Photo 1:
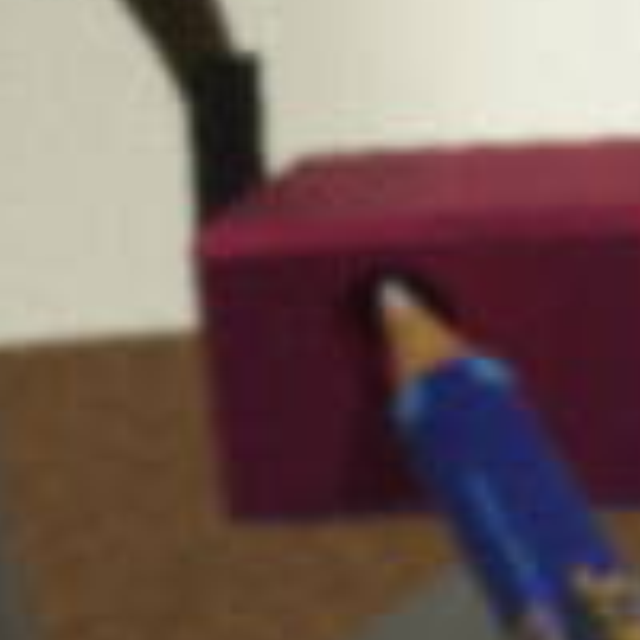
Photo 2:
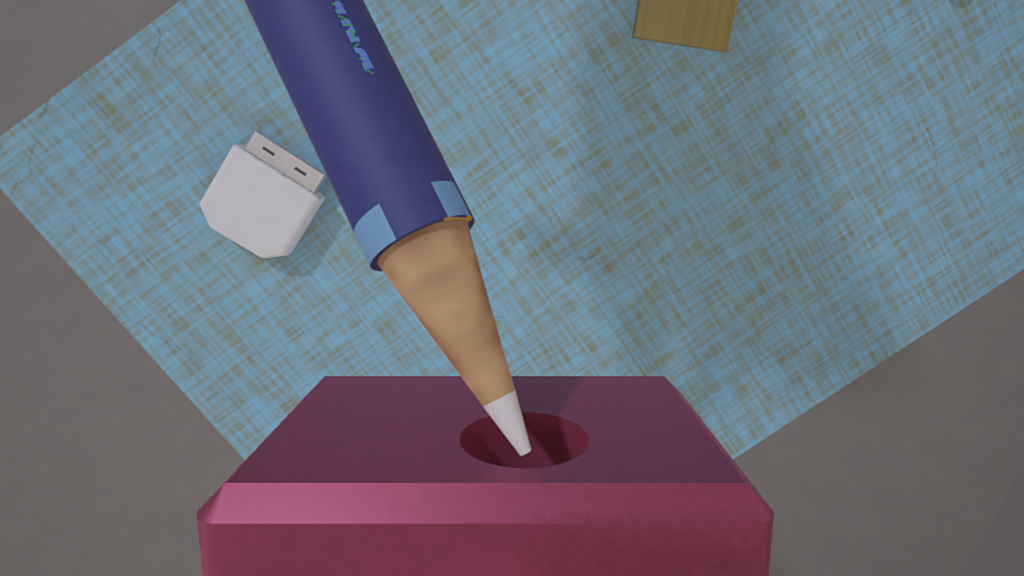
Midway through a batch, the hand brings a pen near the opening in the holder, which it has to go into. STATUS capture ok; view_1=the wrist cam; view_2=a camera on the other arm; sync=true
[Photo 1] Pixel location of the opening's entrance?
(393, 331)

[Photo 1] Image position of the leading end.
(388, 290)

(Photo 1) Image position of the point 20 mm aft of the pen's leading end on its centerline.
(458, 415)

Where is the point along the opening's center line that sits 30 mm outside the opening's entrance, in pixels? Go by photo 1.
(300, 446)

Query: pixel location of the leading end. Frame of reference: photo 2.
(525, 452)

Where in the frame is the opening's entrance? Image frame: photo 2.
(524, 437)

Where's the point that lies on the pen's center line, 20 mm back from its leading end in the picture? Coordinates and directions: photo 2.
(418, 234)

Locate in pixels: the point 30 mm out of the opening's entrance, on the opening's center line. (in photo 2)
(525, 70)

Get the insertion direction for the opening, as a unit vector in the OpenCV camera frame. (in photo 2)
[0.00, 0.98, 0.18]

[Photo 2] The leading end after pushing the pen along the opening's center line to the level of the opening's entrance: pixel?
(525, 457)

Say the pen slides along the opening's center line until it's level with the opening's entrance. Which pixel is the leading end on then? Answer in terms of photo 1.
(389, 288)

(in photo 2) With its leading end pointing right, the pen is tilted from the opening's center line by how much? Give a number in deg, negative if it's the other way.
+27

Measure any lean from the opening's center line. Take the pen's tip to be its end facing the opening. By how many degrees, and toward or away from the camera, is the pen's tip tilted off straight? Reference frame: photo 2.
19 degrees, toward the camera.

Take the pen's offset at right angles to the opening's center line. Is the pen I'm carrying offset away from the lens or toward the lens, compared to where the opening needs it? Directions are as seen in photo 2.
It's offset toward the lens.

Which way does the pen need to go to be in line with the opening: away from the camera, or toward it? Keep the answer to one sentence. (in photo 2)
It needs to go away from the camera.
